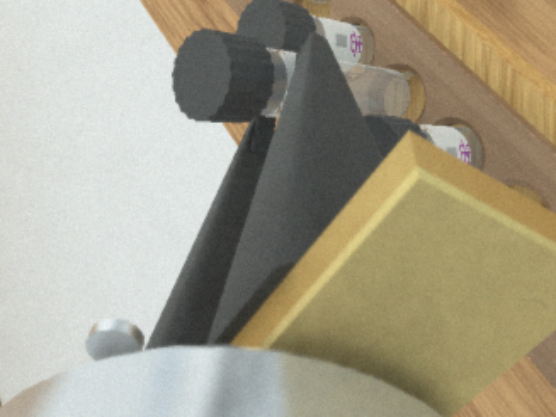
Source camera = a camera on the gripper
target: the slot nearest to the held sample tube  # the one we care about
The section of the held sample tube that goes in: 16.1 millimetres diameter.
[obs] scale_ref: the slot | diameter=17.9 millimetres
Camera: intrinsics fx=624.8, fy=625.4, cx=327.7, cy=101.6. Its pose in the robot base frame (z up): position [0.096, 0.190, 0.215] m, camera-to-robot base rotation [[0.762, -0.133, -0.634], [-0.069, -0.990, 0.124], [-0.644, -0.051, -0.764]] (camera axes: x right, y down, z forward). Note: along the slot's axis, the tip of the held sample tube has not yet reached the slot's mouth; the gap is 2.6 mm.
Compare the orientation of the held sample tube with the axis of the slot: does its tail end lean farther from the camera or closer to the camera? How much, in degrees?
0°
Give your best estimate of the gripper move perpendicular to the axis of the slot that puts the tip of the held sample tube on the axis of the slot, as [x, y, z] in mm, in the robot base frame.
[0.6, -0.6, 0.0]
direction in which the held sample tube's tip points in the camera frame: [0.64, 0.06, 0.76]
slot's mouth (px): (396, 98)
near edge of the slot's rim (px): (421, 101)
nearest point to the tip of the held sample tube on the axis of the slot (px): (391, 98)
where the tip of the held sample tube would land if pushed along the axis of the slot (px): (394, 96)
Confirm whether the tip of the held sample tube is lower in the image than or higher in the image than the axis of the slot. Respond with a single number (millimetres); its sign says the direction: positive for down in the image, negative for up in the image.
0
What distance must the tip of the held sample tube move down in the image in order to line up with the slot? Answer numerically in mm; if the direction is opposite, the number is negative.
0
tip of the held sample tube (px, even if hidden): (389, 96)
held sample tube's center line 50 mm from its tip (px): (271, 82)
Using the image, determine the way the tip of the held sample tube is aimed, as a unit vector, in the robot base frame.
[0.00, -0.01, -1.00]
